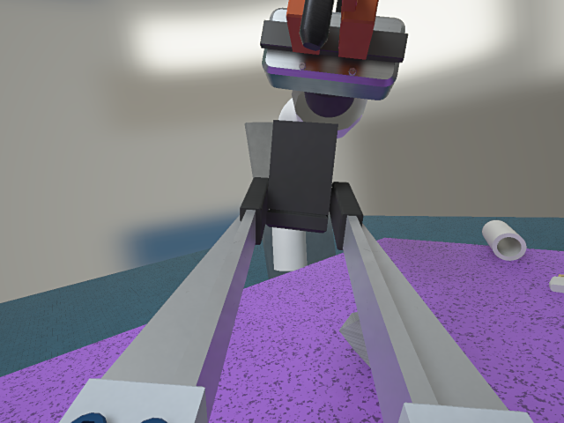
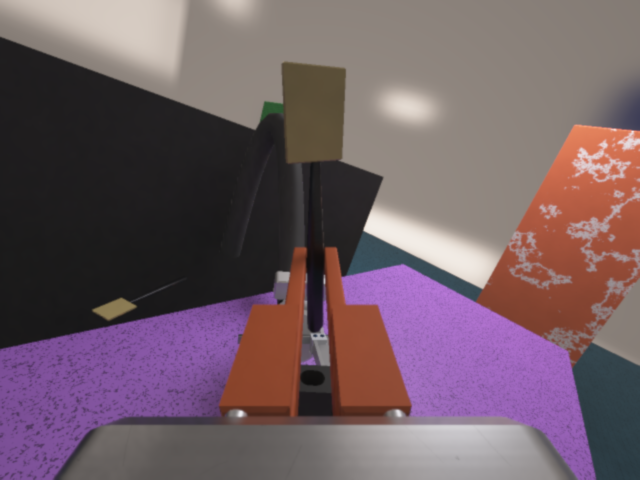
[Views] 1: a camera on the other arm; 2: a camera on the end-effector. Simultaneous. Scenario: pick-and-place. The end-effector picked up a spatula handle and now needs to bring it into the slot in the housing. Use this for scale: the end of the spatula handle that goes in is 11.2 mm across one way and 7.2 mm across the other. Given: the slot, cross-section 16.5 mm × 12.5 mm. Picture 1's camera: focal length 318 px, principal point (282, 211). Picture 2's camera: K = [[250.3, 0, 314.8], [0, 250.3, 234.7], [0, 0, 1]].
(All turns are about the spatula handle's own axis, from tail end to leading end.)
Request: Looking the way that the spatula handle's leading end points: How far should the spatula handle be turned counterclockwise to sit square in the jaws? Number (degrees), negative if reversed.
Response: -28

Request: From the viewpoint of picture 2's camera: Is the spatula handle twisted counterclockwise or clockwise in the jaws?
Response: counterclockwise

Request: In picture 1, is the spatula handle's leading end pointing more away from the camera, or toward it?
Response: toward

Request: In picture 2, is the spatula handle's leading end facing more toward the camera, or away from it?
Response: away
